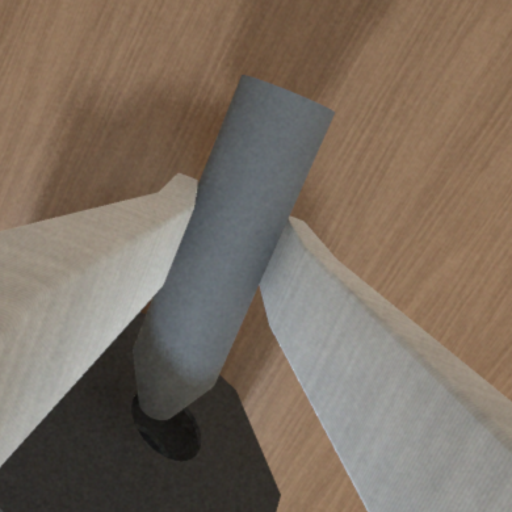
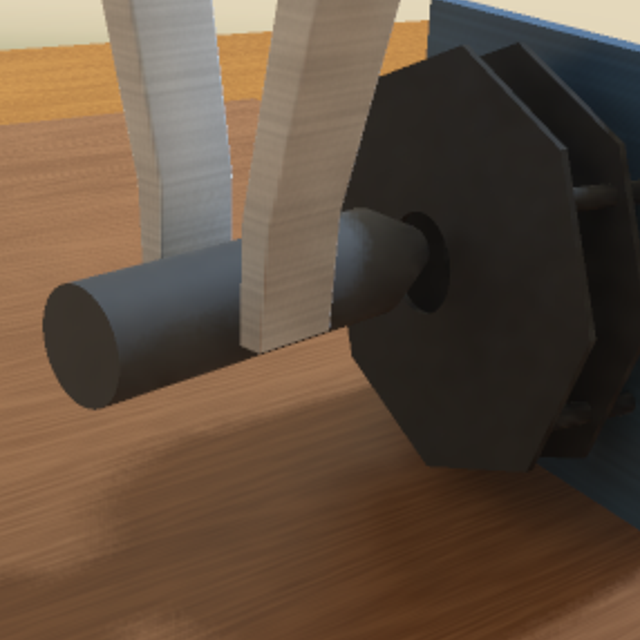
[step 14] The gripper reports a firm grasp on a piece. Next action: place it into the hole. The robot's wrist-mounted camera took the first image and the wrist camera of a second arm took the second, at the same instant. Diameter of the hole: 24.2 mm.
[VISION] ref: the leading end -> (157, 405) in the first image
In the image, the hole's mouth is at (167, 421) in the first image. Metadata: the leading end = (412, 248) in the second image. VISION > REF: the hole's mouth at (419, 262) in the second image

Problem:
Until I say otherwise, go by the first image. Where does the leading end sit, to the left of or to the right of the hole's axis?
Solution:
Left
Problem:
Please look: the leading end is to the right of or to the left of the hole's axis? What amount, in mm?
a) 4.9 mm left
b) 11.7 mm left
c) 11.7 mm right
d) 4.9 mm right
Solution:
a
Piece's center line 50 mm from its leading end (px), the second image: (243, 298)
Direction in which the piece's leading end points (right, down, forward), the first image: [-0.37, 0.91, 0.18]
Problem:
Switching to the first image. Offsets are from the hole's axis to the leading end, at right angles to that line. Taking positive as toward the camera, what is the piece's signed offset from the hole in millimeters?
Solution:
+9.1 mm
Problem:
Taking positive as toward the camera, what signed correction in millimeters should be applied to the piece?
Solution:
-9.1 mm
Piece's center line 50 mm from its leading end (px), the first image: (226, 241)
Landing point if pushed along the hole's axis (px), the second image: (441, 244)
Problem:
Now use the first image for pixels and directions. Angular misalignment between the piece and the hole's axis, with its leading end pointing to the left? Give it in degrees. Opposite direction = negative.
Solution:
-13
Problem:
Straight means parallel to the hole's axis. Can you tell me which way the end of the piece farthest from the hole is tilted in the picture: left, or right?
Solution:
Left
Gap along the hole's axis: 8.0 mm
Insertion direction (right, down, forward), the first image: [-0.58, 0.80, 0.17]
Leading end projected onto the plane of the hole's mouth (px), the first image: (140, 426)
